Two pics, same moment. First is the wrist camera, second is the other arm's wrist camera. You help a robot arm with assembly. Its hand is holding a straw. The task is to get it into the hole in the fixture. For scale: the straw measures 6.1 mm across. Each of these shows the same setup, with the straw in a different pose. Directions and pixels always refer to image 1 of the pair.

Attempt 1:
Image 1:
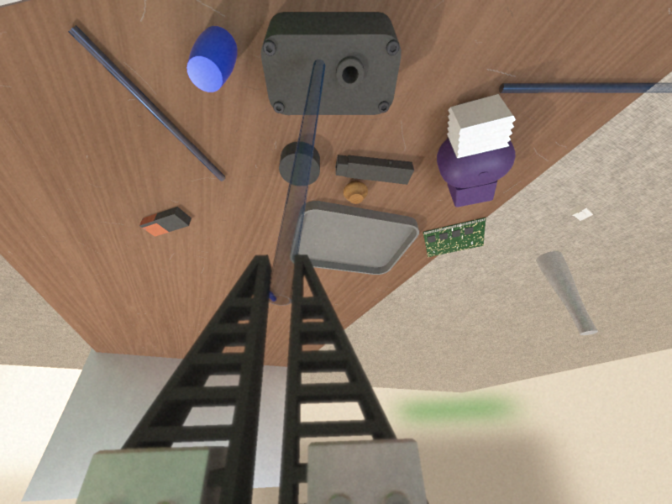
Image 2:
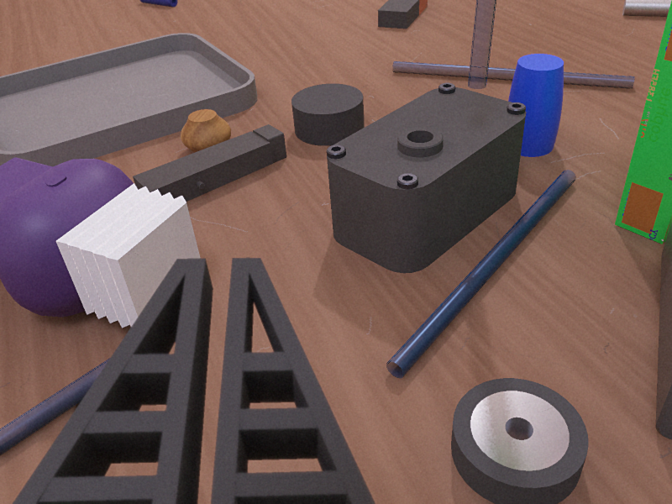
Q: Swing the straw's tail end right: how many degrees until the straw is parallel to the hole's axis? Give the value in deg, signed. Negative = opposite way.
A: 3.6

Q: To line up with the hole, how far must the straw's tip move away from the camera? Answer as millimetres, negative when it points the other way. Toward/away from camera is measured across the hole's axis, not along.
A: 11.6
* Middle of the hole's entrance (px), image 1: [350, 74]
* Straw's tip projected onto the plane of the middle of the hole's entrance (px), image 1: [319, 52]
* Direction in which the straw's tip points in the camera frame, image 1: [0.05, -0.82, 0.57]

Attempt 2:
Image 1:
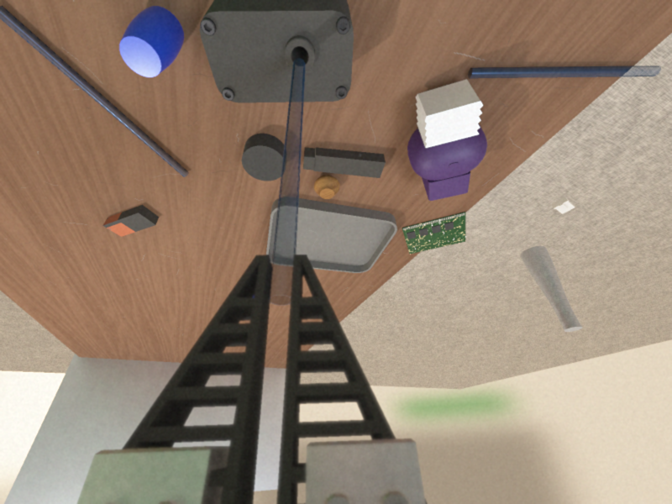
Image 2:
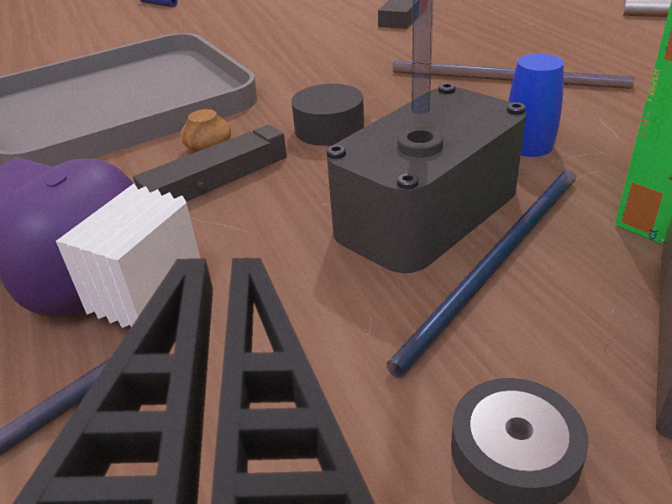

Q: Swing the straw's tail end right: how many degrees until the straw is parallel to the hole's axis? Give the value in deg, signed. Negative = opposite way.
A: 0.0

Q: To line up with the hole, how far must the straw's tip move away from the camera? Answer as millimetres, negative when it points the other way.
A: 0.0
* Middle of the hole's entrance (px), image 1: [299, 56]
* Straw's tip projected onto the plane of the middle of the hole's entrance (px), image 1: [299, 56]
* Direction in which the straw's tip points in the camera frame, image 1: [-0.03, -0.82, 0.57]
